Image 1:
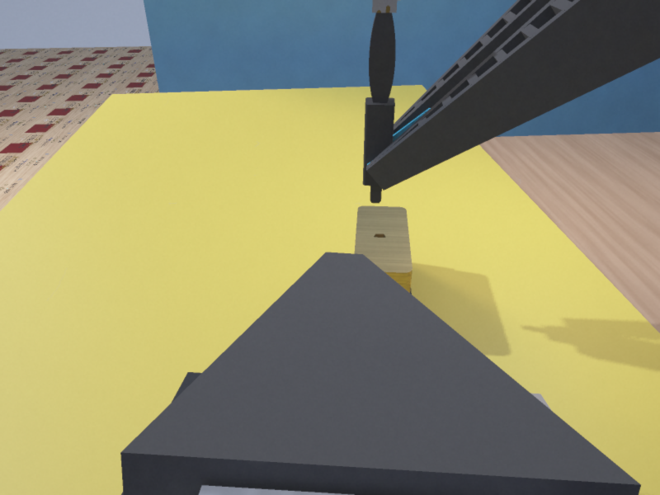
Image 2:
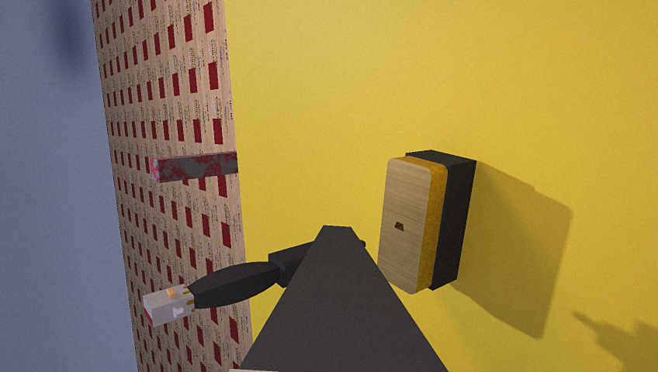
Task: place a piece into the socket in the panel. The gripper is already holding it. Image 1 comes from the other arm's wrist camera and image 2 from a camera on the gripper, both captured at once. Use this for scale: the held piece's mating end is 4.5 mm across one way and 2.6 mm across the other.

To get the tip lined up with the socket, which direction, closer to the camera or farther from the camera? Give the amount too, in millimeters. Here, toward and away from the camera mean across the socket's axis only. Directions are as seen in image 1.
farther, 4.3 mm
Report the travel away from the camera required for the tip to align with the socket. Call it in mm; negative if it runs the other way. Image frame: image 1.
4.3
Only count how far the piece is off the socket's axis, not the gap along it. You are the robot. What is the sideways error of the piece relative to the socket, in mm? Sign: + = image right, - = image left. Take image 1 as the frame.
-2.5 mm
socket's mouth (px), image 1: x=379, y=235
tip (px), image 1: x=375, y=202
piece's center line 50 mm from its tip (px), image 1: x=381, y=74
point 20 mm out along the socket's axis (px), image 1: x=382, y=192
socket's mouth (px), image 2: x=399, y=226
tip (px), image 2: x=363, y=242
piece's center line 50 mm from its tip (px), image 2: x=250, y=278
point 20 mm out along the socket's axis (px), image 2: x=364, y=236
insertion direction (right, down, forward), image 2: [0.78, -0.14, 0.62]
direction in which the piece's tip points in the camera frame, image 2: [0.78, -0.14, 0.61]
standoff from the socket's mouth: 17.8 mm
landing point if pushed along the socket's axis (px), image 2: x=393, y=233
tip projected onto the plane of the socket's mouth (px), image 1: x=373, y=240
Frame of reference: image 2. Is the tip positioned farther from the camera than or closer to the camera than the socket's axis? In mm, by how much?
farther, 4.5 mm
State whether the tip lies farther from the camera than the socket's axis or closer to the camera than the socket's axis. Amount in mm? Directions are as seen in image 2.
farther, 4.5 mm
